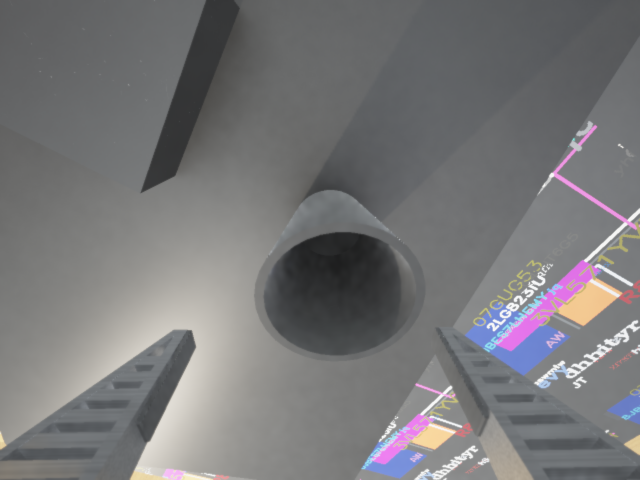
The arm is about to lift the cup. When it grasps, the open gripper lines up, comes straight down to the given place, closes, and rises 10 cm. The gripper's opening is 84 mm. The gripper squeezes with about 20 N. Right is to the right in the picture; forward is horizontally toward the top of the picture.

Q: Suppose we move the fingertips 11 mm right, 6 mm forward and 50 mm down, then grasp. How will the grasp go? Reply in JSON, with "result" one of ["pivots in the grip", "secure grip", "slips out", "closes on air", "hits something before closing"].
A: {"result": "secure grip"}

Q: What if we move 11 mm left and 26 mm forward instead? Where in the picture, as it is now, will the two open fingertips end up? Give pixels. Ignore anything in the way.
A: (141, 277) and (411, 275)

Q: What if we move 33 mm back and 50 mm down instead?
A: (240, 314) and (387, 313)

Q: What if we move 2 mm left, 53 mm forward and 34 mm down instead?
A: (196, 165) and (416, 165)

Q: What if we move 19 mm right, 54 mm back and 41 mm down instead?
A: (274, 353) and (421, 352)

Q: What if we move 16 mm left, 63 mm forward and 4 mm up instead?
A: (67, 152) and (419, 154)

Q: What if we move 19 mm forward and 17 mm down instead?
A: (202, 266) and (423, 265)

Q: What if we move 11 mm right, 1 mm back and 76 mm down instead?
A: (263, 243) and (401, 243)
